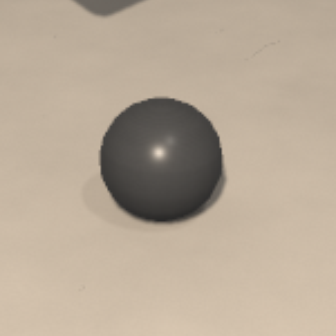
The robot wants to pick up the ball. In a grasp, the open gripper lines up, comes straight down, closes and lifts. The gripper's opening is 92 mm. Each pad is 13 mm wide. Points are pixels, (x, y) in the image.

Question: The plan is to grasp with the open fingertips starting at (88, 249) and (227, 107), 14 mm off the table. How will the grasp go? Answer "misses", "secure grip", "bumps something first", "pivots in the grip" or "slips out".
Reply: secure grip
